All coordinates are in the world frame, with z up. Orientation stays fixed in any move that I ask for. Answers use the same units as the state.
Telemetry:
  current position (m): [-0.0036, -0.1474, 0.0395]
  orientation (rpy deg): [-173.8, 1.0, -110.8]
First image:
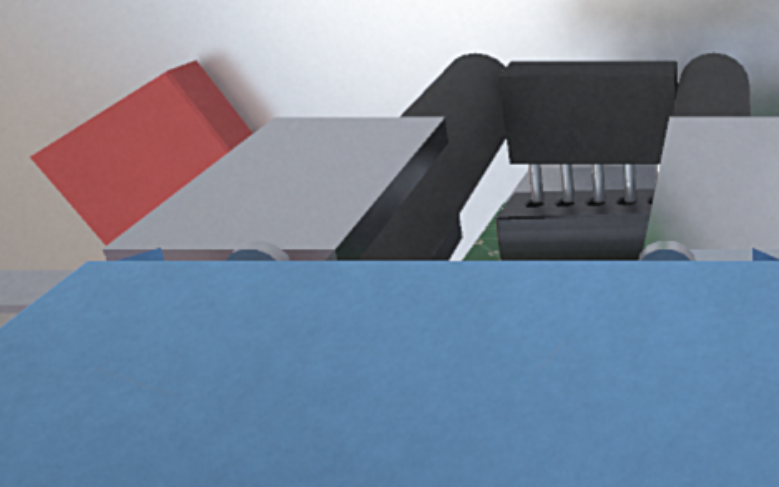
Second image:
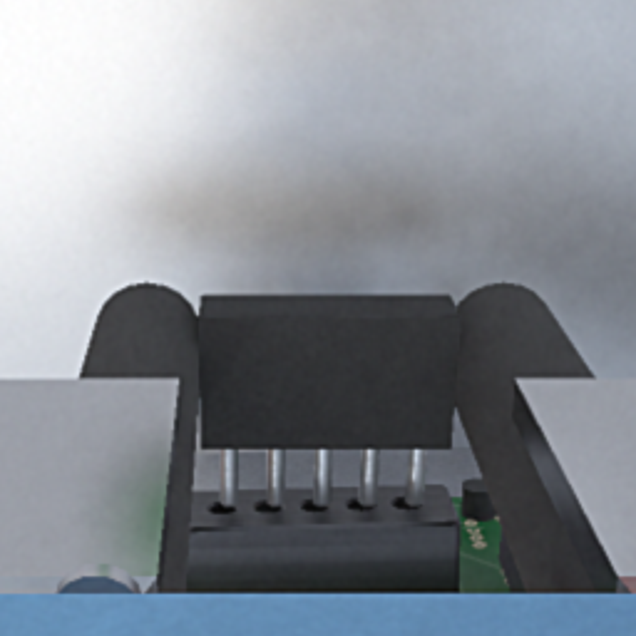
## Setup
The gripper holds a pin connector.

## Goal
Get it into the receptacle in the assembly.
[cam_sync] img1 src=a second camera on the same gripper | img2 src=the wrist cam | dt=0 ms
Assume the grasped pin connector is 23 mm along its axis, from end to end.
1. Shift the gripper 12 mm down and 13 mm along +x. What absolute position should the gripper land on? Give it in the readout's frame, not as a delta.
[0.0094, -0.1474, 0.0275]
